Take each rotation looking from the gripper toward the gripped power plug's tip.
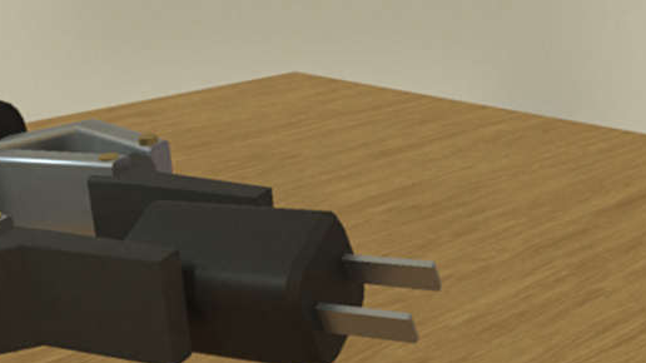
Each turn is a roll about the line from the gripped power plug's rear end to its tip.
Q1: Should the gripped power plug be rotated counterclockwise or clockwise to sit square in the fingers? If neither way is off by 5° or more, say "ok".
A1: counterclockwise

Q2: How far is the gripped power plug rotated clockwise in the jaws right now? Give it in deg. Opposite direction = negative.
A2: 23
